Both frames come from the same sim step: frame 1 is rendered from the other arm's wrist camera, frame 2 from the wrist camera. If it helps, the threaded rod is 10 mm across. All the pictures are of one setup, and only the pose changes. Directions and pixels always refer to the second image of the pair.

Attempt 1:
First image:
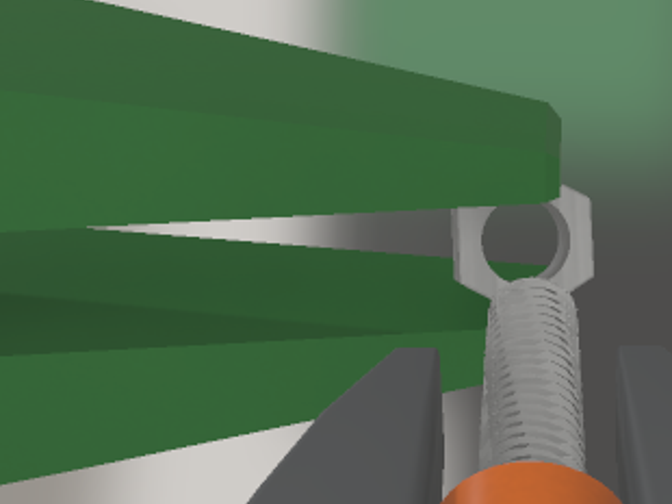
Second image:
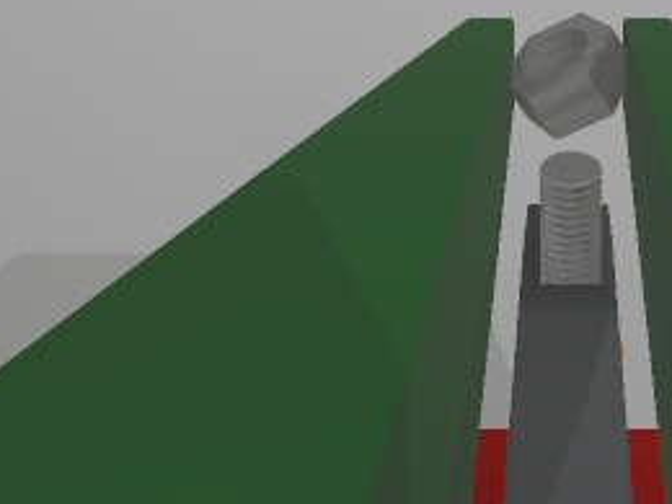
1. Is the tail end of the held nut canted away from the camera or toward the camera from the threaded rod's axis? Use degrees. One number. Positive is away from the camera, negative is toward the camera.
-10

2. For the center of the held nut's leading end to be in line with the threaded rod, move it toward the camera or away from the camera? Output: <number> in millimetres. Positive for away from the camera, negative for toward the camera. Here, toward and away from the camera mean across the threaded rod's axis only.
0.7

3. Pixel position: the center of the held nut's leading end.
x=582, y=94

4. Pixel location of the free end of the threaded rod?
x=570, y=166

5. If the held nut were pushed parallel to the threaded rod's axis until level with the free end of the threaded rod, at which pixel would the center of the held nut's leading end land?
x=581, y=169

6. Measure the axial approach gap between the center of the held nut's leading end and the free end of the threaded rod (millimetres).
12.8 mm

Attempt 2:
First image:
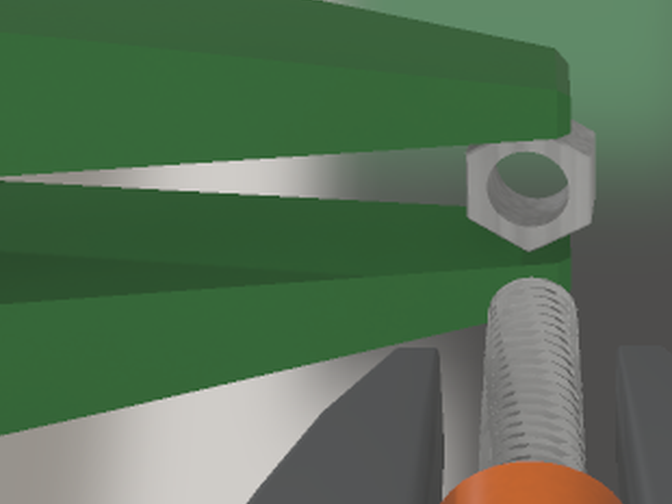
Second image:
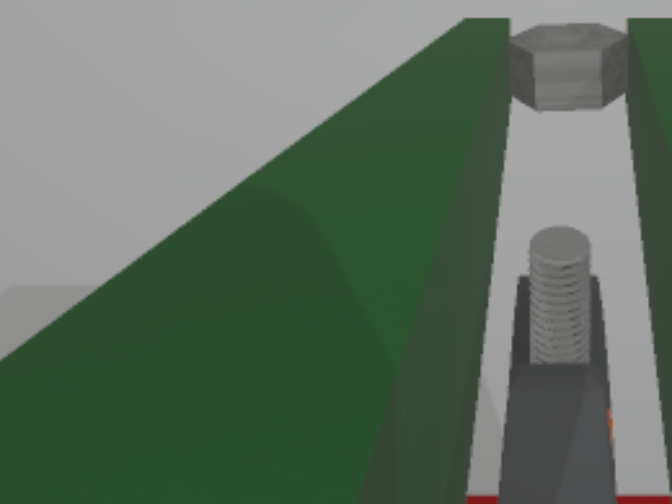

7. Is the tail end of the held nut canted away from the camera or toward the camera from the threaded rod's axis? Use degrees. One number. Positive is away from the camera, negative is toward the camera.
7

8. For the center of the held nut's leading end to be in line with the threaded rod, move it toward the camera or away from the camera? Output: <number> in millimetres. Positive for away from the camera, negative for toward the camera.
0.5

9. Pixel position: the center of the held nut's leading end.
x=569, y=92

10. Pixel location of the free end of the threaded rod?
x=559, y=242

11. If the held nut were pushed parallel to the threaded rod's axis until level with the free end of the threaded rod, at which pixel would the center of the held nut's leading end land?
x=569, y=244

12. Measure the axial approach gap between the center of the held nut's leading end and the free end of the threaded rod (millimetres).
26.1 mm

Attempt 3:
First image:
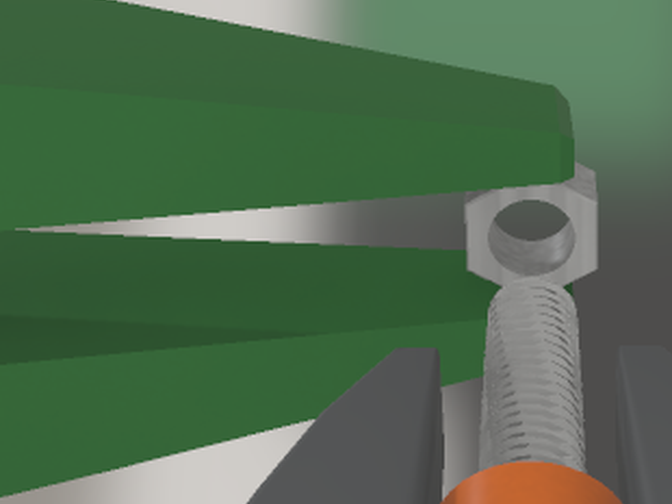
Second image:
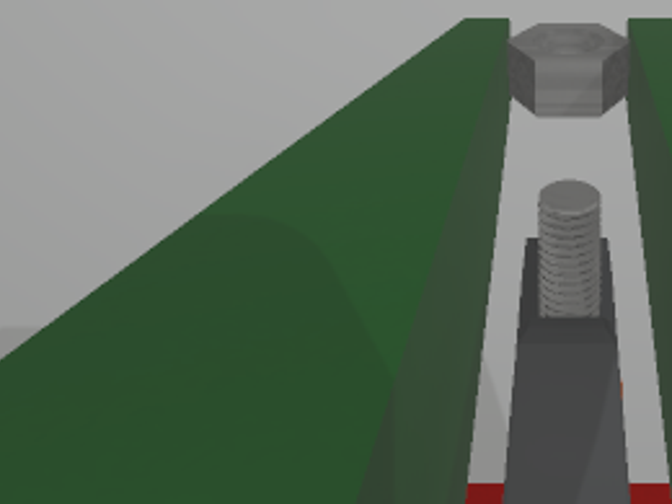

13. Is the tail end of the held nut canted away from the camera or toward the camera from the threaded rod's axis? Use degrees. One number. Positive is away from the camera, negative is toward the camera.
0

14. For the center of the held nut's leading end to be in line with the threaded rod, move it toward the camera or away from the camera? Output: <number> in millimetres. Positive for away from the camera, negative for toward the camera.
0.1

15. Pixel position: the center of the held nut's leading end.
x=568, y=94

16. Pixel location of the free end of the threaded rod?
x=569, y=194

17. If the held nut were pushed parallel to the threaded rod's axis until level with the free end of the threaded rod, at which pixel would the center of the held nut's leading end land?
x=568, y=194

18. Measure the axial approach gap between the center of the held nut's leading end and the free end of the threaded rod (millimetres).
16.6 mm
